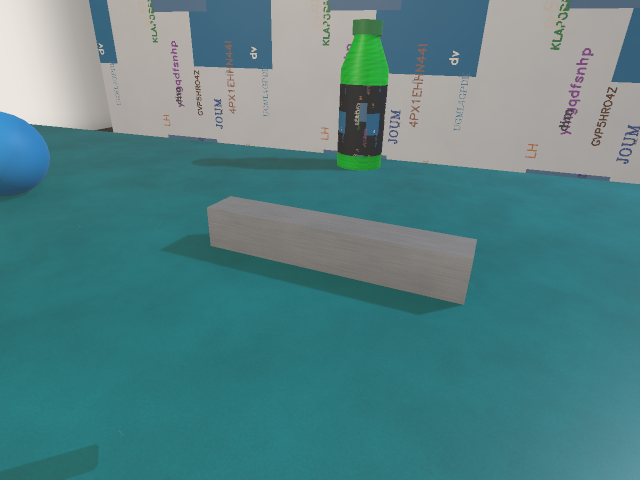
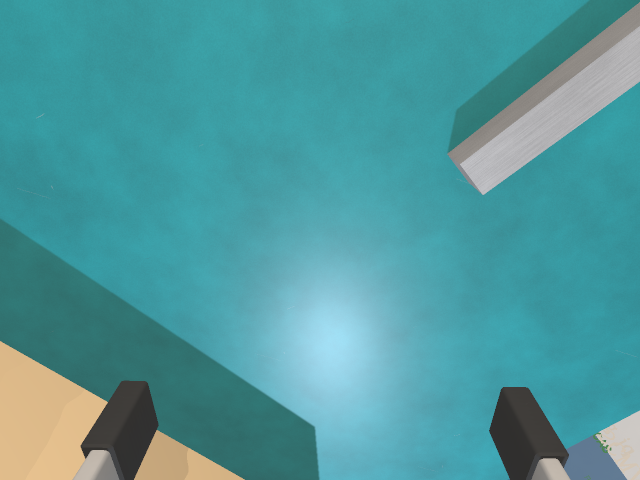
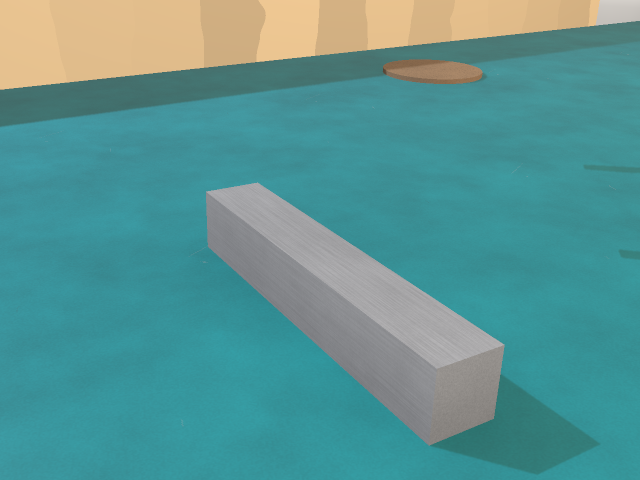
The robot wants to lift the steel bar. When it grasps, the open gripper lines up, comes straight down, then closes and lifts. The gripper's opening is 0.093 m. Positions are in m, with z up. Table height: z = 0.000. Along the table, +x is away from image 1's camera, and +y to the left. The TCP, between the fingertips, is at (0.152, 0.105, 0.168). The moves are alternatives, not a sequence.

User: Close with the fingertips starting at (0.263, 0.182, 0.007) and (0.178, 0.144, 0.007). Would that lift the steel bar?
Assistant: No

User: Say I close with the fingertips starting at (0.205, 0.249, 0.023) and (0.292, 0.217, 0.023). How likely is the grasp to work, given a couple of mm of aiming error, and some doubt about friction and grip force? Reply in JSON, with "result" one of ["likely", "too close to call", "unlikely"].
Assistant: {"result": "too close to call"}

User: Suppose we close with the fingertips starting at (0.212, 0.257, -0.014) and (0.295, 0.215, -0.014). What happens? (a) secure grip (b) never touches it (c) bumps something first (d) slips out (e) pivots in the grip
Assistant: c
